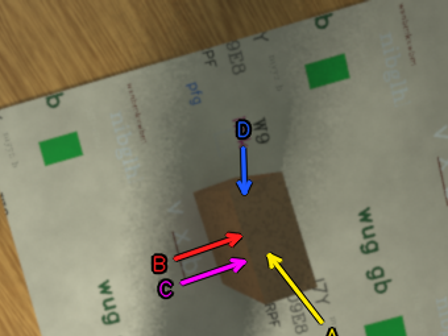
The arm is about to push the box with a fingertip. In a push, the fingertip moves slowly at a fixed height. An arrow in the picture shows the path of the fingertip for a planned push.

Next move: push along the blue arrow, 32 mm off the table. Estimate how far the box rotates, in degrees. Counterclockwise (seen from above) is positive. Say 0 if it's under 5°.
0

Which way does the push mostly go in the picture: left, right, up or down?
down

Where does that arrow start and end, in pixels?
From (243, 148) to (244, 192)
